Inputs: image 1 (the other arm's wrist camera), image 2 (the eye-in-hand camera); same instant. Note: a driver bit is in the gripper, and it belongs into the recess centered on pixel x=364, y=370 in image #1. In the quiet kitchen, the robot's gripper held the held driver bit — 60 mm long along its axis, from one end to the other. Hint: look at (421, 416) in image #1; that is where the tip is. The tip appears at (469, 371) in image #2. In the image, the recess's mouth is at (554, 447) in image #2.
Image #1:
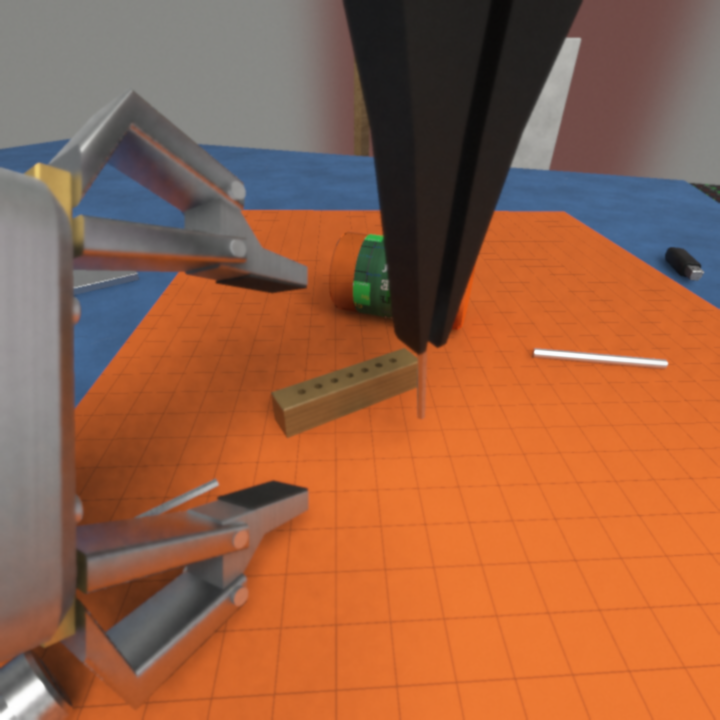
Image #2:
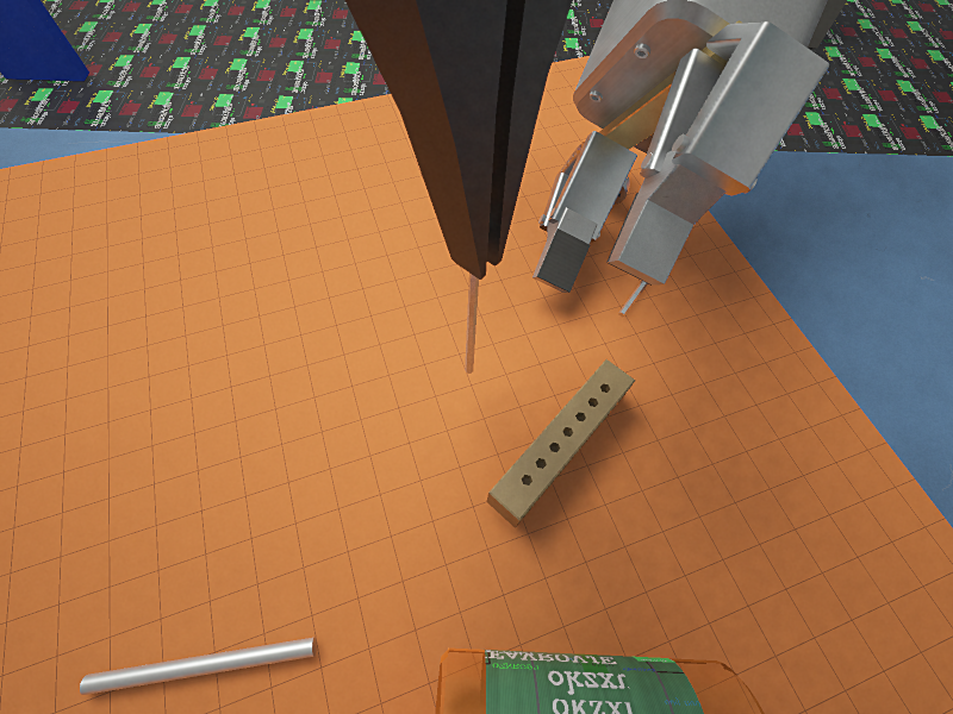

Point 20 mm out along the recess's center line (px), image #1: (365, 333)
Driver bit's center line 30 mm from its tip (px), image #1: (421, 371)
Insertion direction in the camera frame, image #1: [-0.02, 0.82, 0.58]
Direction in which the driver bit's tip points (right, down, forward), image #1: [0.09, 0.59, 0.80]
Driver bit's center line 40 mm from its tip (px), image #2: (473, 283)
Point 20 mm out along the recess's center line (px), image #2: (565, 428)
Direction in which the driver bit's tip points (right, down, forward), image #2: [-0.05, 0.73, 0.68]
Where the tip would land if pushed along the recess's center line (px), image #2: (468, 375)
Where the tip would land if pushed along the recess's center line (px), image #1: (420, 423)
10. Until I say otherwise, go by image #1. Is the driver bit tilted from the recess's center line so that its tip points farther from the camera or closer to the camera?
Farther
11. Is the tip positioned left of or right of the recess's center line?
Right
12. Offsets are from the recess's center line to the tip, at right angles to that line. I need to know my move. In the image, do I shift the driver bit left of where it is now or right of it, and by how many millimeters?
Left of it, 25.3 mm
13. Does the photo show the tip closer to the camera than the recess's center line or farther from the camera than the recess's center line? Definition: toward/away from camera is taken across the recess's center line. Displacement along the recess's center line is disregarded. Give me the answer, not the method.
Closer
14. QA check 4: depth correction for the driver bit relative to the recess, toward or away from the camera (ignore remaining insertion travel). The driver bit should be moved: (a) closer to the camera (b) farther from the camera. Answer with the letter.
b
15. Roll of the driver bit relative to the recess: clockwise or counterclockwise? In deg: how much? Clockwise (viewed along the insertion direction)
Unclear from this view: probably between 17° clockwise and 15° counterclockwise. I'd look again from closer, or from another side.
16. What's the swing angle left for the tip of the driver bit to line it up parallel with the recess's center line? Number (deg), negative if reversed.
5
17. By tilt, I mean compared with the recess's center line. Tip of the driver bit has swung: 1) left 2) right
2
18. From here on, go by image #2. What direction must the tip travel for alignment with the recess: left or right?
Right
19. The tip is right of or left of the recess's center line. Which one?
Left
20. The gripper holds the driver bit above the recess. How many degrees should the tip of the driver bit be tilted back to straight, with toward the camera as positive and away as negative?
-19°
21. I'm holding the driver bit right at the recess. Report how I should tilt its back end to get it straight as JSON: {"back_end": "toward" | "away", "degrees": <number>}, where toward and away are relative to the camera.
{"back_end": "toward", "degrees": 19}
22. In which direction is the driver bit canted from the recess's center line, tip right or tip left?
Right
